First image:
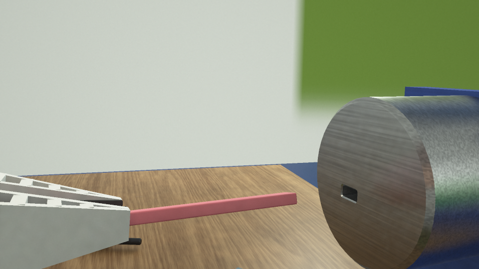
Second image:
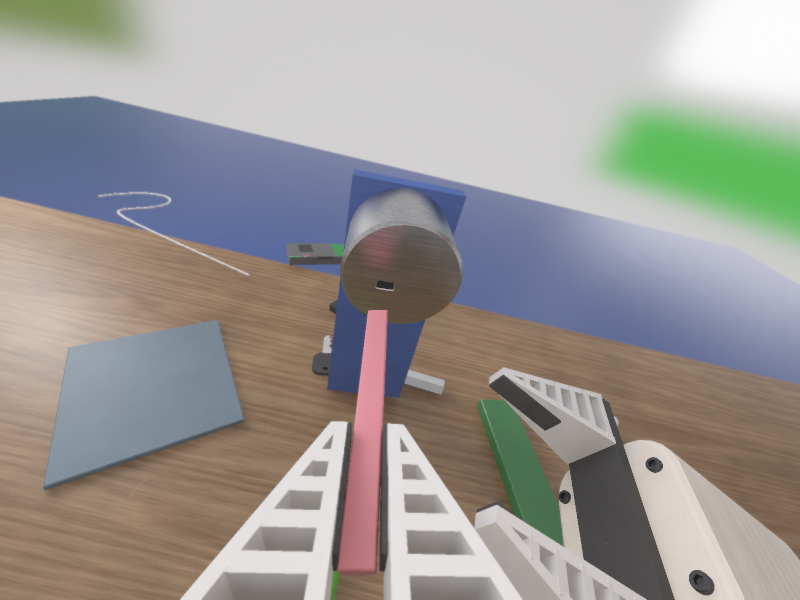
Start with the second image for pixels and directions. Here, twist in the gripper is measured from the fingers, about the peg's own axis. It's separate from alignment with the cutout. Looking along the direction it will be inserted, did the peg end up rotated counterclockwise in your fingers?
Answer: Yes

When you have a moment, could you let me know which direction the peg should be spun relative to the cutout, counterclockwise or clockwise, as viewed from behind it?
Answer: Clockwise

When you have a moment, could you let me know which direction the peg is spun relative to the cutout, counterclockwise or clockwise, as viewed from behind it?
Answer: Counterclockwise

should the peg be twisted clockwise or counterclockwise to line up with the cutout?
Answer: clockwise

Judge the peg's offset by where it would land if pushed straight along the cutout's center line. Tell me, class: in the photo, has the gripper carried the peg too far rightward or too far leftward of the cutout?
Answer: It has carried it too far leftward.

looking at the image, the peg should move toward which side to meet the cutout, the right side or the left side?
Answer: the right side

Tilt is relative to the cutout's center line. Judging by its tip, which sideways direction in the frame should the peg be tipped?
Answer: Left

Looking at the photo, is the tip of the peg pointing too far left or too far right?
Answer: It's pointing too far right.
